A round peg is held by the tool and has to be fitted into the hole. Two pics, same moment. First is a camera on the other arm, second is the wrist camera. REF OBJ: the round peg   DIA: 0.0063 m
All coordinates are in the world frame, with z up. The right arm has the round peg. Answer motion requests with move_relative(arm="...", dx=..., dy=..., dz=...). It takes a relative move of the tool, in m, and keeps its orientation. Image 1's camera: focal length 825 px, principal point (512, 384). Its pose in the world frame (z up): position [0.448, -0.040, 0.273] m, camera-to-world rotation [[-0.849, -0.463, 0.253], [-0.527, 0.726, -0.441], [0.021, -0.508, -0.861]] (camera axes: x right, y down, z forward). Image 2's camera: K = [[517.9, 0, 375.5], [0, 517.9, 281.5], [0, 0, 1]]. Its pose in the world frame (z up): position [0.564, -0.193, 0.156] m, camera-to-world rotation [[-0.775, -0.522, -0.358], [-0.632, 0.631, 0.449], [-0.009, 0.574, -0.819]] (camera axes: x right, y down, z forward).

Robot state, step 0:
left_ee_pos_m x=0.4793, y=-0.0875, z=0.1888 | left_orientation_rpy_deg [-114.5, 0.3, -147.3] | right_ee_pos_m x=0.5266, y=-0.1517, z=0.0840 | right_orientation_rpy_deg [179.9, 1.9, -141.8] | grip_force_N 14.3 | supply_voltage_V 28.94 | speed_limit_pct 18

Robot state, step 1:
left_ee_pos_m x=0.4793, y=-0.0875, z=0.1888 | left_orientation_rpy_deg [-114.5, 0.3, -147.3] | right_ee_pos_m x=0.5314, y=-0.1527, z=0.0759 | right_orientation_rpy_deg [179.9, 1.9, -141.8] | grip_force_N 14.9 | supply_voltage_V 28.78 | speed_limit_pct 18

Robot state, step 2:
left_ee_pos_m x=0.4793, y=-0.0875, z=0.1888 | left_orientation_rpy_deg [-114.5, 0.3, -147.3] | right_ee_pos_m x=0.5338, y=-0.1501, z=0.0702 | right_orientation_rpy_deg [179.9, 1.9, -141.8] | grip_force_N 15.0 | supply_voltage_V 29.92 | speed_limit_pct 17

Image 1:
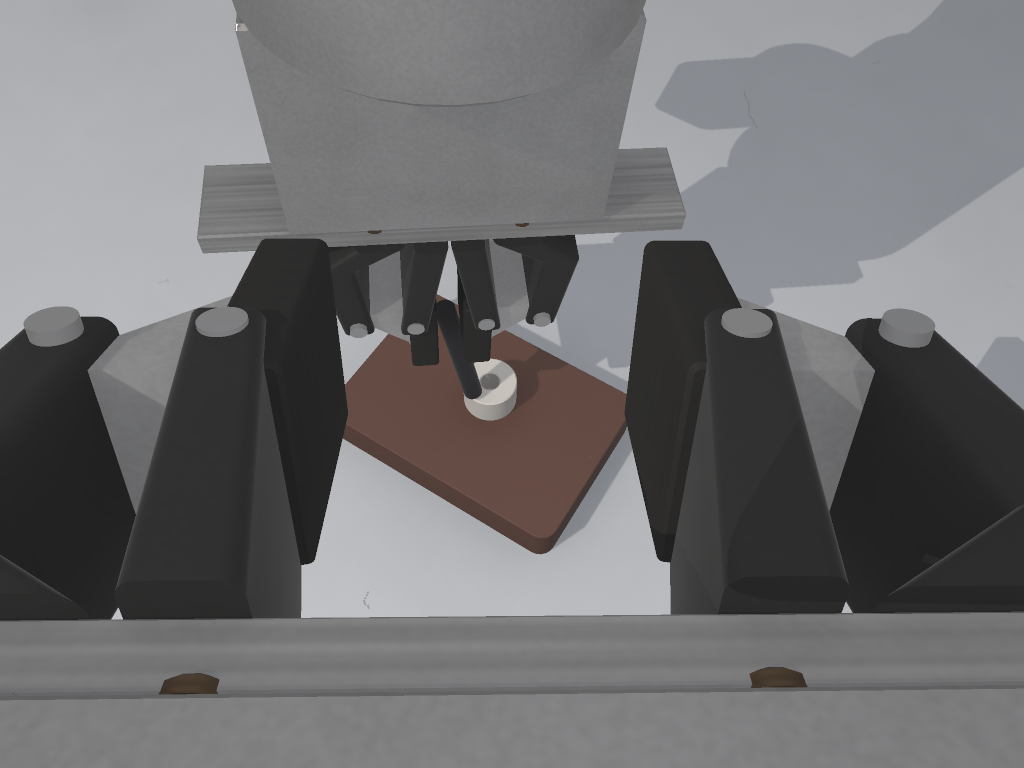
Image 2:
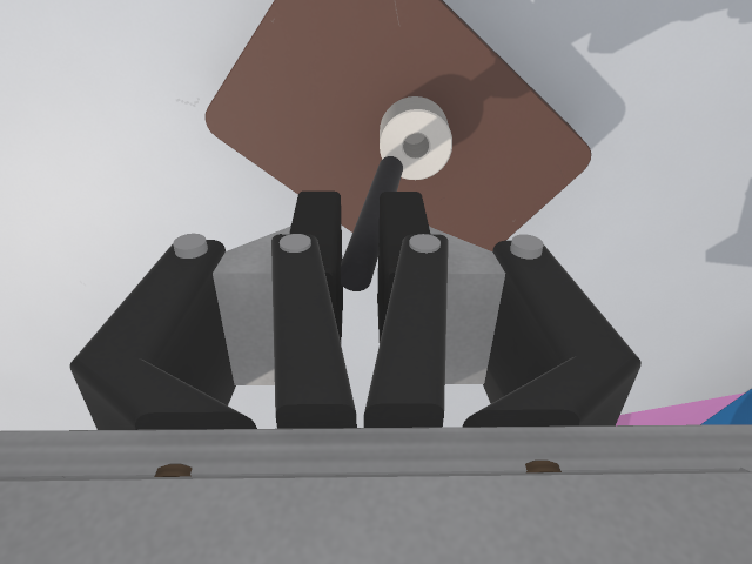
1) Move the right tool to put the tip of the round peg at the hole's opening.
move_relative(arm="right", dx=-0.0019, dy=-0.0077, dz=-0.0024)
